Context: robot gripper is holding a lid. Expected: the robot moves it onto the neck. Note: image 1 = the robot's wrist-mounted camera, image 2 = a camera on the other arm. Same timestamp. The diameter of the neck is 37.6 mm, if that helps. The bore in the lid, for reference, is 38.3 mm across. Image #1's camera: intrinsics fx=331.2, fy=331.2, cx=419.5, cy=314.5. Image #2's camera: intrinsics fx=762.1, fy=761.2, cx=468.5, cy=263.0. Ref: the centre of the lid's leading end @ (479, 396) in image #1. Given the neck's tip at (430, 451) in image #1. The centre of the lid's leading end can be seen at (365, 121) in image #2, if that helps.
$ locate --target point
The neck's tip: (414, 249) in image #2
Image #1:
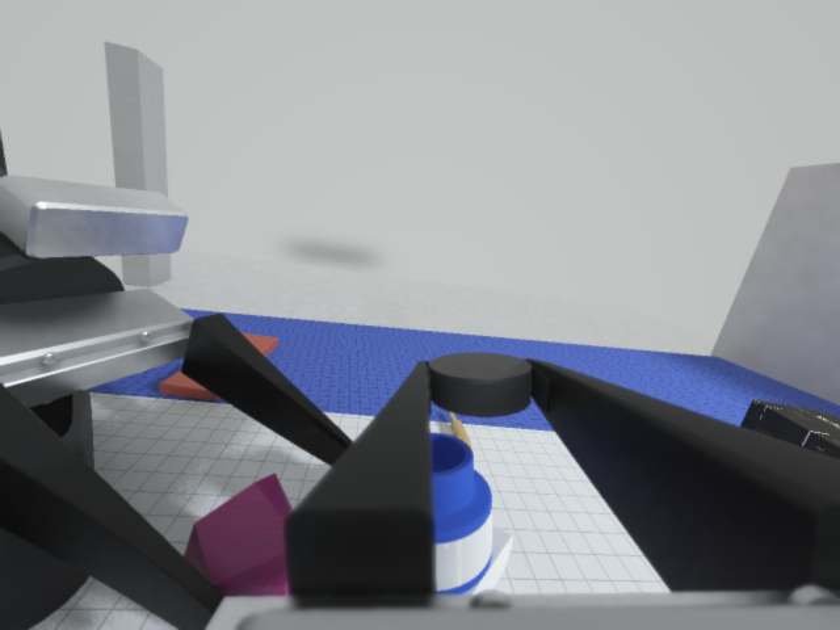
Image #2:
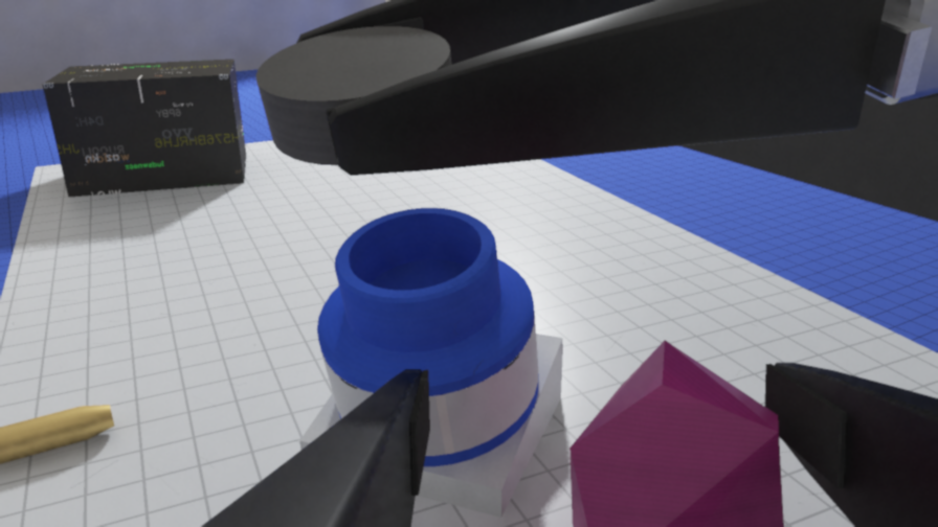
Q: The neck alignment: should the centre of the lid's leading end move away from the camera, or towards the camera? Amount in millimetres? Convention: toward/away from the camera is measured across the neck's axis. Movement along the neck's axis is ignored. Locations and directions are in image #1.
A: 4.9 mm towards
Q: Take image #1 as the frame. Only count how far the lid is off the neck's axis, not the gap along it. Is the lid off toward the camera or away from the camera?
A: away from the camera
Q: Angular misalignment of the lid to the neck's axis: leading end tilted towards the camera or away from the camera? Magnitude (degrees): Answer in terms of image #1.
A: 0 deg
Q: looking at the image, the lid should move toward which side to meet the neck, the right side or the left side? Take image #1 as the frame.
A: the left side
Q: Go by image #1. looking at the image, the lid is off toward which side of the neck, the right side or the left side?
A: the right side
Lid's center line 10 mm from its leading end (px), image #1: (479, 374)
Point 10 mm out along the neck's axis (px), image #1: (430, 430)
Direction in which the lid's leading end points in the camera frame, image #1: [0.02, 0.99, 0.12]
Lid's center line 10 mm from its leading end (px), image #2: (357, 80)
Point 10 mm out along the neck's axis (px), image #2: (408, 212)
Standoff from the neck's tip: 23.7 mm
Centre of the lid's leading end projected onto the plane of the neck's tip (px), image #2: (381, 207)
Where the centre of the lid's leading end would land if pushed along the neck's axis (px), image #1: (479, 447)
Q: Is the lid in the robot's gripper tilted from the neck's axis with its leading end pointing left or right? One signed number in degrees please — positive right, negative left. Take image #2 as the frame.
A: 0
